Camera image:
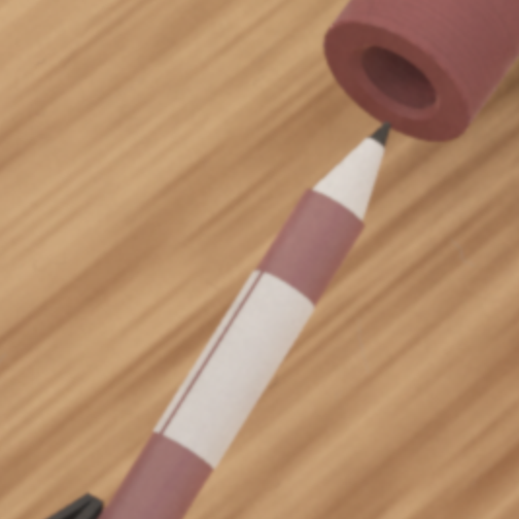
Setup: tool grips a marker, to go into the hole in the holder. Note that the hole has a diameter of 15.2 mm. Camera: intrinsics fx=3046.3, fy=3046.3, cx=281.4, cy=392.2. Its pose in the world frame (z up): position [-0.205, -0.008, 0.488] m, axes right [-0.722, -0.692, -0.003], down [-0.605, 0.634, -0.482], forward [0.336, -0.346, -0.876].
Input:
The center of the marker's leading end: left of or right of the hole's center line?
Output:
right

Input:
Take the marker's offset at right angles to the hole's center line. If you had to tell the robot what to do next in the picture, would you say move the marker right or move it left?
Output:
I'd say move it left.

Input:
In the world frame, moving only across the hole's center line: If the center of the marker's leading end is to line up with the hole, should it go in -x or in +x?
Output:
+x

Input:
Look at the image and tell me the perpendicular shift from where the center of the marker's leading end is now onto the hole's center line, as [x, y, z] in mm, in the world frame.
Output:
[3.4, 0.7, -0.3]

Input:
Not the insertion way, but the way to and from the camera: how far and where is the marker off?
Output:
1 mm too close to the camera

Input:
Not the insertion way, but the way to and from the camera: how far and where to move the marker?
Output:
1 mm farther from the camera

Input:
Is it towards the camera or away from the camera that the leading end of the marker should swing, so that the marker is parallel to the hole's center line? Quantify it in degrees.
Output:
away, 14.2°

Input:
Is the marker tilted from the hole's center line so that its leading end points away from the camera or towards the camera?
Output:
towards

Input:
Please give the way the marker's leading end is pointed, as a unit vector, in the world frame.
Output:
[0.19, -0.95, 0.25]

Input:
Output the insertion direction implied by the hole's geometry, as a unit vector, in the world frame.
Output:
[0.20, -0.98, 0.00]

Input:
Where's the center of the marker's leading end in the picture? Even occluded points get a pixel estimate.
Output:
(388,123)

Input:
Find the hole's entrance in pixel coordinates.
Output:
(394,83)

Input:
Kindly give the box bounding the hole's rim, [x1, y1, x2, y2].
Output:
[357, 51, 432, 114]

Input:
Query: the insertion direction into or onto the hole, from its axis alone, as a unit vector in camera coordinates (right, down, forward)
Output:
[0.53, -0.74, 0.41]

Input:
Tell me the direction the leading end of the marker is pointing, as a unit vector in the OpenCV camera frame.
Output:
[0.52, -0.84, 0.17]

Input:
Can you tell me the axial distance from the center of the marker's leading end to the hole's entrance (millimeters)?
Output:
8 mm

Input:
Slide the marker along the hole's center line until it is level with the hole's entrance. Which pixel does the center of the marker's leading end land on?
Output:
(412,90)
